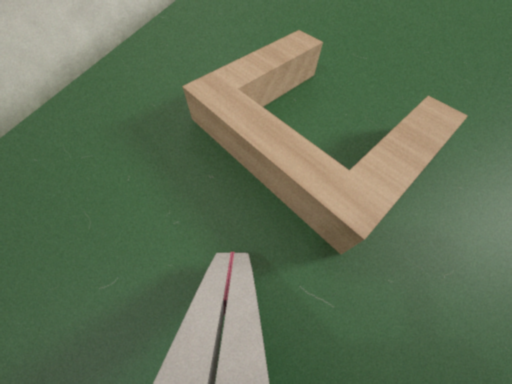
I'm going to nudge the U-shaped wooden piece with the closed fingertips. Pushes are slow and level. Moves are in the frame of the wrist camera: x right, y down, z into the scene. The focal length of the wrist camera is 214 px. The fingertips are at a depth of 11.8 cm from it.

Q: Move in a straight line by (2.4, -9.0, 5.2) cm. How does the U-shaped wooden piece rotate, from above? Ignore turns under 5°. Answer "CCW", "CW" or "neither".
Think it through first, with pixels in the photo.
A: The push goes from (232, 258) to (269, 124).
In the photo, it goes mostly up.
The center of mass is at (303, 126). Projected to the push's height, it's at (302, 132).
The push's line passes left of the center of mass.
Pushing up, left of the center of mass, turns it clockwise.
Answer: CW
